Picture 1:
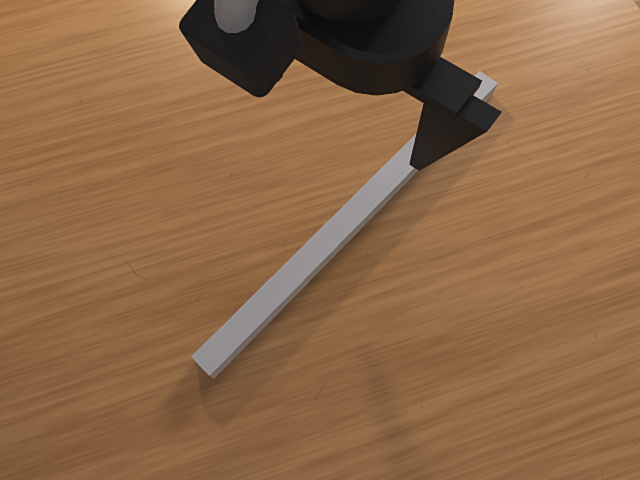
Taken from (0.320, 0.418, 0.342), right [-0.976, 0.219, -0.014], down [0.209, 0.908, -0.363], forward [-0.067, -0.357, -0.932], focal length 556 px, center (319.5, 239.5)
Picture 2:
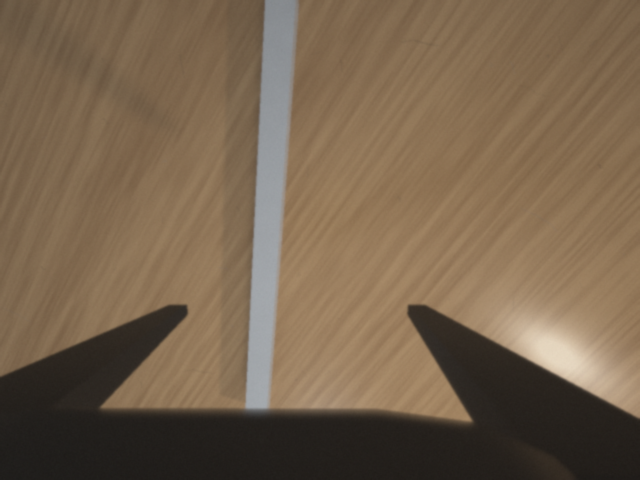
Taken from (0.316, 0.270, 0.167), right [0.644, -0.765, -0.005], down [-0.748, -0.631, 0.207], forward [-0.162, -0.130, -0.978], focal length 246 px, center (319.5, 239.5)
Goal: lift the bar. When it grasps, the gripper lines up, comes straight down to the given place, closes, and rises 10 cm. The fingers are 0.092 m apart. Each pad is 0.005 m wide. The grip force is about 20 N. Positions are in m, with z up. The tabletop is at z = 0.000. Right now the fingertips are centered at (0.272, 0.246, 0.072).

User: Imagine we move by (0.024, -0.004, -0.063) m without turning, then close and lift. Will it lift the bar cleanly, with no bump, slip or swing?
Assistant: No.

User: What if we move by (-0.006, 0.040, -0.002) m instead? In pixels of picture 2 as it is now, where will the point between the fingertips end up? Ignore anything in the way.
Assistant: (213, 258)

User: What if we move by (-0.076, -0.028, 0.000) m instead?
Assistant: (242, 453)

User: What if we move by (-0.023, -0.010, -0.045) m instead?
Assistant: (293, 309)

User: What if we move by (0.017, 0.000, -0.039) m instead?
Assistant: (322, 254)

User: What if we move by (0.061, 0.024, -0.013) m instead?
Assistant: (347, 156)

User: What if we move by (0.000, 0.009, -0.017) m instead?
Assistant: (286, 281)

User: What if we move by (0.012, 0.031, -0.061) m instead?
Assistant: (281, 221)

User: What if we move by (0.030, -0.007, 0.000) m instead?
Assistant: (359, 266)
